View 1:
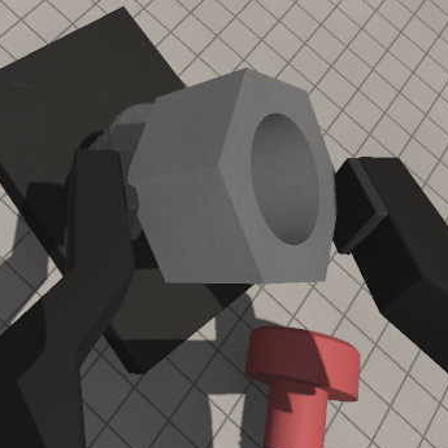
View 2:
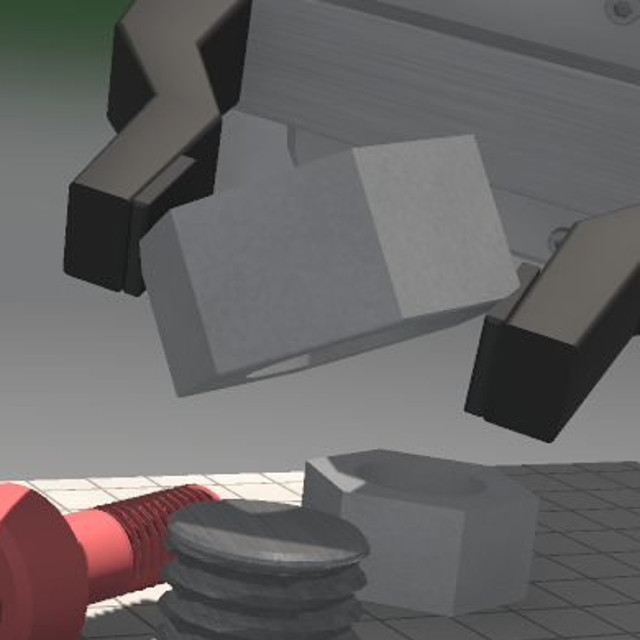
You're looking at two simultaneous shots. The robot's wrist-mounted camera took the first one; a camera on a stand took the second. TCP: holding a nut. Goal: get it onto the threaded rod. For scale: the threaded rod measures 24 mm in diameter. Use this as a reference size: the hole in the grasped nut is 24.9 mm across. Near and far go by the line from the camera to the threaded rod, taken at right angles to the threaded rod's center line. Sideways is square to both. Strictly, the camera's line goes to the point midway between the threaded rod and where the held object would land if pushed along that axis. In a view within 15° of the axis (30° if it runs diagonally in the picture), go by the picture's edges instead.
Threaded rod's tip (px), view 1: [154, 141]
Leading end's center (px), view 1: [192, 192]
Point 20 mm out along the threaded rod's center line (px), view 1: [194, 106]
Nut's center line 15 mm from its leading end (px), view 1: [259, 182]
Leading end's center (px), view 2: [344, 349]
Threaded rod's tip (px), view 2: [267, 525]
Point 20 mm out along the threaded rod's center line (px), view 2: [285, 356]
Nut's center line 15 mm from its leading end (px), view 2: [310, 233]
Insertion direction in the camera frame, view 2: [-0.07, 0.98, 0.19]
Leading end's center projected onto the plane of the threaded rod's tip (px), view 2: [329, 491]
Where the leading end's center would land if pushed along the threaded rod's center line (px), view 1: [155, 214]
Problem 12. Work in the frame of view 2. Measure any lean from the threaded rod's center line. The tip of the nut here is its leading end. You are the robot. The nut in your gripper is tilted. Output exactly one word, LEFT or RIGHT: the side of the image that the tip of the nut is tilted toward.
RIGHT
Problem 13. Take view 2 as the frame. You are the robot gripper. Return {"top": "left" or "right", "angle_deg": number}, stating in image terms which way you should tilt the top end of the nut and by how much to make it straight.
{"top": "right", "angle_deg": 22}
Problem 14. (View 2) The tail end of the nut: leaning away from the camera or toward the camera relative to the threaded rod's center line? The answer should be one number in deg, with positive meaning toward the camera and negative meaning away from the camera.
-14
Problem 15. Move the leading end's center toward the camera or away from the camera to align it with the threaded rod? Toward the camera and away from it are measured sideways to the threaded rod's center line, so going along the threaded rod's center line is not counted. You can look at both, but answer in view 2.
Toward
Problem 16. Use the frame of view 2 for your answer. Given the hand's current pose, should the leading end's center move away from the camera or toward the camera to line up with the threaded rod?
Toward
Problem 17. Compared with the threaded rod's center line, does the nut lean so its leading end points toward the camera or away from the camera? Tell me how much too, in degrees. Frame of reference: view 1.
16 degrees toward
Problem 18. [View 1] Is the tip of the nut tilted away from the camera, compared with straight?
No
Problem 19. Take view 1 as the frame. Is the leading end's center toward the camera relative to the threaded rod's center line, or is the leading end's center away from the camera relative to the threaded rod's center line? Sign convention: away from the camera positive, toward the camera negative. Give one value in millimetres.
-13.2
